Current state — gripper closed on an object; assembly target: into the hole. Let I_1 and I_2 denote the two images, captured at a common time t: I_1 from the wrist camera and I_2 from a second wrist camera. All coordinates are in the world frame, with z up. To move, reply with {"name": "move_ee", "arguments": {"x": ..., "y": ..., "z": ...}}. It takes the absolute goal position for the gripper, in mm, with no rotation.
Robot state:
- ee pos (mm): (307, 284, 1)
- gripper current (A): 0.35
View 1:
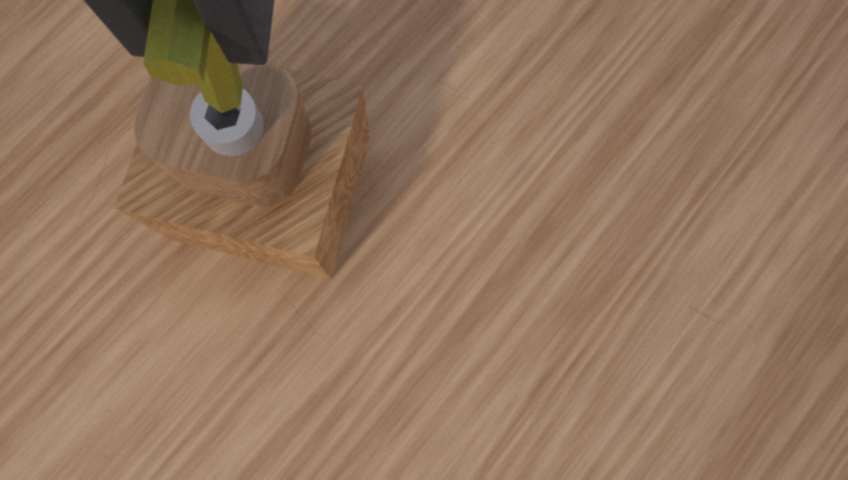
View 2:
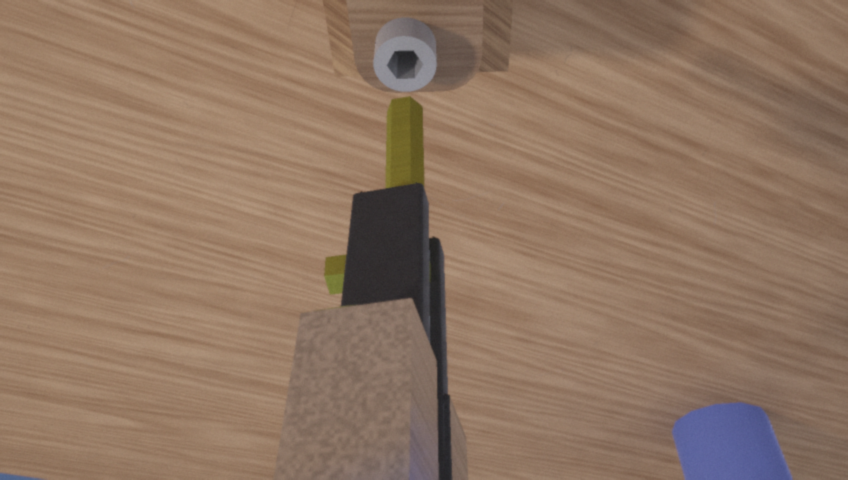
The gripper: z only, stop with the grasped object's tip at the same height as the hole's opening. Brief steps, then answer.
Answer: Now at (307, 284, 1)
Move by (0, 0, -12)
x: 307 + 0 = 307
y: 284 + 0 = 284
z: 1 - 12 = -11
Final answer: {"name": "move_ee", "arguments": {"x": 307, "y": 284, "z": -11}}

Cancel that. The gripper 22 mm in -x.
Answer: {"name": "move_ee", "arguments": {"x": 285, "y": 284, "z": 1}}
